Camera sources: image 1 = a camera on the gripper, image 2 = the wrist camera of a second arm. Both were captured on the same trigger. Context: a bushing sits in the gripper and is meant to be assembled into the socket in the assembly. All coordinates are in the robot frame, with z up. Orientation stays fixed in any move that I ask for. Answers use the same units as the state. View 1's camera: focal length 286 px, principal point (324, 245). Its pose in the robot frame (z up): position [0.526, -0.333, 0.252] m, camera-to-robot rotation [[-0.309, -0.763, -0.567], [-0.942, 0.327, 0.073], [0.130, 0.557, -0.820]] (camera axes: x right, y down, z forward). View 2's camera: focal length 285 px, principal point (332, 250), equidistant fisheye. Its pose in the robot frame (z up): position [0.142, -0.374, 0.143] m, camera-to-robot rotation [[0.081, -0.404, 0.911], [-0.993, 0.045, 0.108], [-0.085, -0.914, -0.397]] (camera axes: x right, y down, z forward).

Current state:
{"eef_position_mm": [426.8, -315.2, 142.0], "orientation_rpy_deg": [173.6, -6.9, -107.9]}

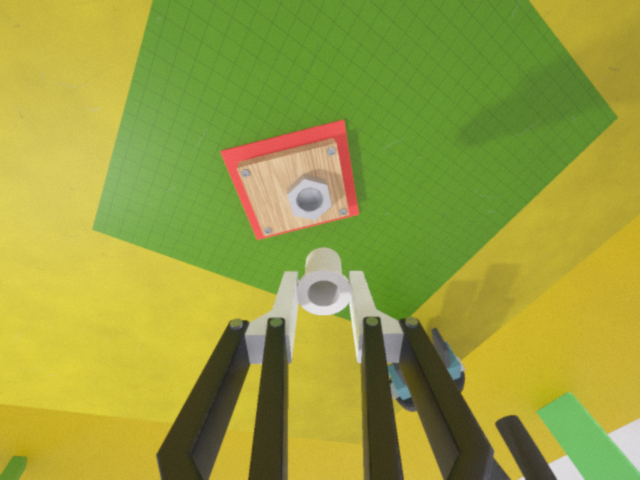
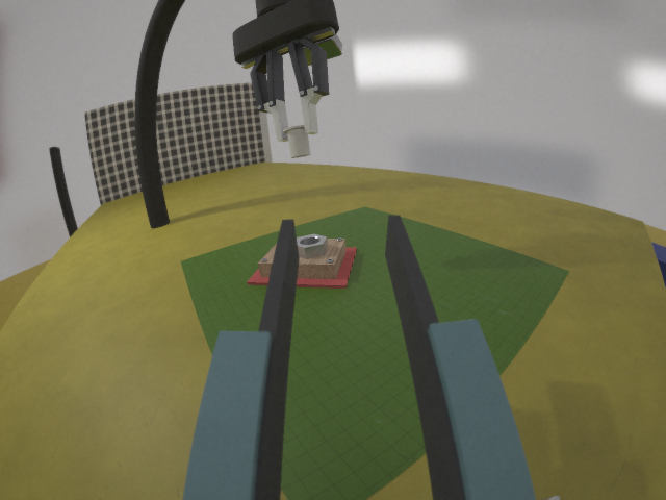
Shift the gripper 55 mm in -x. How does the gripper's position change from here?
[-55.0, 0.0, 0.0]
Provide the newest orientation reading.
[173.6, -6.9, -107.9]
